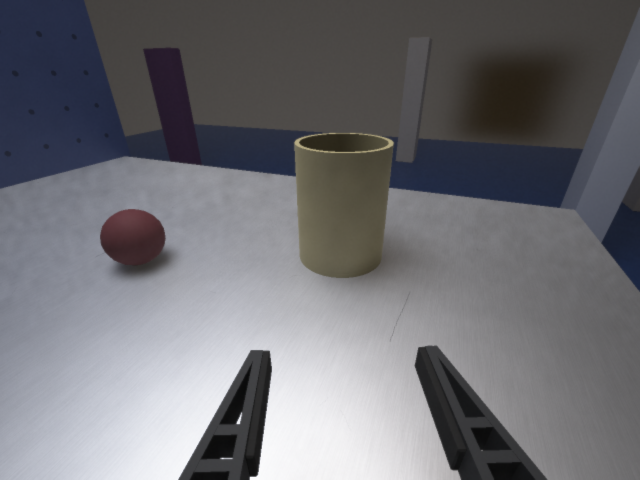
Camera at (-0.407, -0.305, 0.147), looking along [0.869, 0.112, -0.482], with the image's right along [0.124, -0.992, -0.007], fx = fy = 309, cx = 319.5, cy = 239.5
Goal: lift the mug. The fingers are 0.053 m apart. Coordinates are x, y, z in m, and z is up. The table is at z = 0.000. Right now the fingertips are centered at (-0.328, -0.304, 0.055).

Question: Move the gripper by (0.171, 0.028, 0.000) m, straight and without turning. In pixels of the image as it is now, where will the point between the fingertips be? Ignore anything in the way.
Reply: (322, 192)

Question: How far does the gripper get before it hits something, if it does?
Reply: About 0.127 m
